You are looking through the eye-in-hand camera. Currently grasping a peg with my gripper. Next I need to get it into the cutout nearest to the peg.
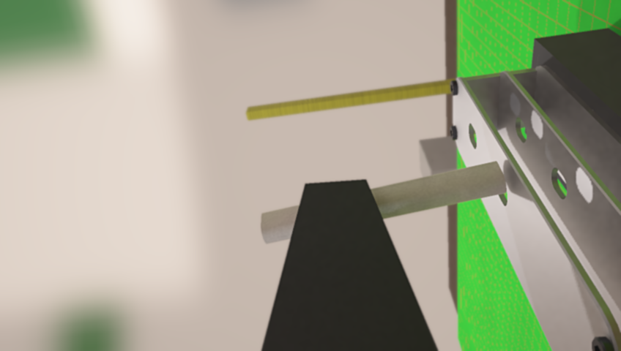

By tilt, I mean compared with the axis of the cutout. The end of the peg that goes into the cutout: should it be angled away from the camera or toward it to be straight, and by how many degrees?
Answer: Away from the camera, 4°
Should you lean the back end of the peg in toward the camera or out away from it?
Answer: toward
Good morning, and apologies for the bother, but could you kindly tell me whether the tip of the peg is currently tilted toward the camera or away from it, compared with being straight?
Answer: Toward
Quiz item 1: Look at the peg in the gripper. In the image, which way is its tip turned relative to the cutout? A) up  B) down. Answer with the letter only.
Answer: A
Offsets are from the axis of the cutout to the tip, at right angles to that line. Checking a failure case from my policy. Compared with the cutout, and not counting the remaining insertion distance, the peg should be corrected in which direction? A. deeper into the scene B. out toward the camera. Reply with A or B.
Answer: A
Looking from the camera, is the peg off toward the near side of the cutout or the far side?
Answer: Near side
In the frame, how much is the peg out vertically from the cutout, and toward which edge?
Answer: 3.7 mm, toward the top edge
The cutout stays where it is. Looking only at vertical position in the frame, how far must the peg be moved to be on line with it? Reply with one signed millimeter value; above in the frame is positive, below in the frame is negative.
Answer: -3.7 mm
